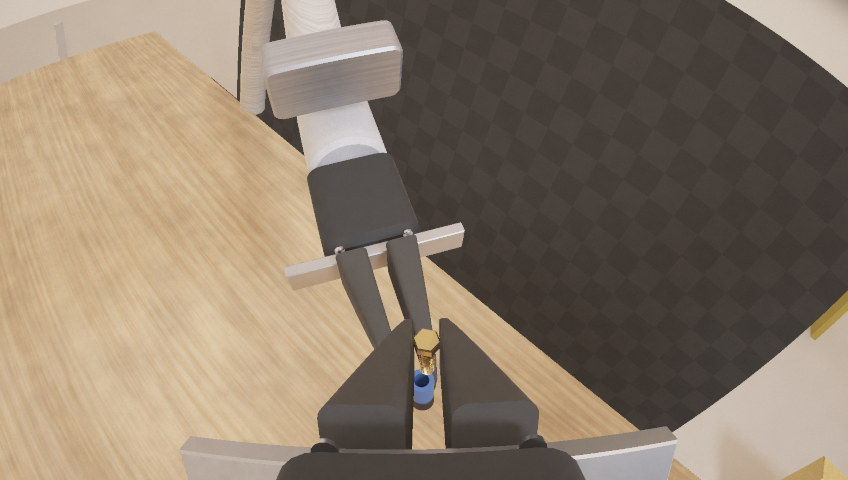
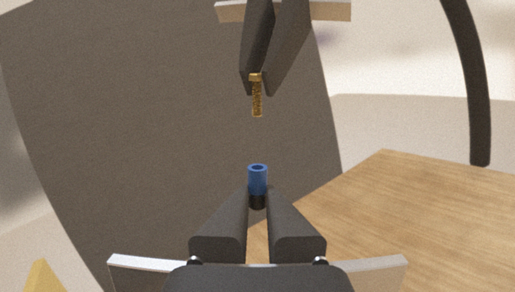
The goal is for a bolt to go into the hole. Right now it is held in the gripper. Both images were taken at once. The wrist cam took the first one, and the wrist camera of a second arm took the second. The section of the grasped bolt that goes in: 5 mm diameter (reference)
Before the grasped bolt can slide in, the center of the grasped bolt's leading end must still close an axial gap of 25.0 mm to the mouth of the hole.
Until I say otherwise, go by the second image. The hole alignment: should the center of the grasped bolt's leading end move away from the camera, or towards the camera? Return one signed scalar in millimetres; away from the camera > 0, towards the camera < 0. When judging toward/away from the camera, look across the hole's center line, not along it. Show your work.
The second image: tip at (256, 115), hole at (257, 167)
The first image: tip at (427, 368), hole at (421, 380)
Let g be the gap along the axis, d the offset away from the second image's camera, and s the offset to the right in the second image
s ≈ -0.3 mm
In the second image it looks 25.7 mm out along the axis: 0.92 g + 0.4 d = 25.7
In the first image it looks 3.9 mm out along the axis: 0.4 g - 0.88 d - 0.25 s = 3.9
Solving: g = 24.9 mm, d = 7.0 mm
So: -7.0
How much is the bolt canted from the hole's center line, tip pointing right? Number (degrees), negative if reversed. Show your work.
Tip at (256, 115)
20 mm back along its center line: (256, 75)
If it were straight, that would be at (256, 75)
The difference has a component of 0.0 px left
At about 2.06 px/mm, that's 0.0 / 2.06 = 0.0 mm
Its tail end leans asin(0.0 / 20) = 0° that way
So: 0
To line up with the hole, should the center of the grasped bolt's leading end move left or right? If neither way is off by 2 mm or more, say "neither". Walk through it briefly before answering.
Tip at (256, 115), hole at (257, 167)
Gap along the axis ≈ 25.0 mm
Pushed straight in, it lands at (257, 162)
Its miss has a component of 0.5 px left
Scale that way ≈ 1.94 px/mm
Offset = 0.5 / 1.94 = 0.3 mm
So: neither
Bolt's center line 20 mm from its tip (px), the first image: (426, 341)
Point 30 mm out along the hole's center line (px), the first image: (419, 345)
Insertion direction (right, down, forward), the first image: [0.01, 0.66, 0.76]
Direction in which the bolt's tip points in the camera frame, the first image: [0.01, 0.66, 0.76]
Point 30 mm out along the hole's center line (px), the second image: (257, 108)
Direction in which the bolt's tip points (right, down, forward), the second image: [0.00, 0.95, 0.32]
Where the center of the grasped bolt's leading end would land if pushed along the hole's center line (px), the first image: (427, 395)
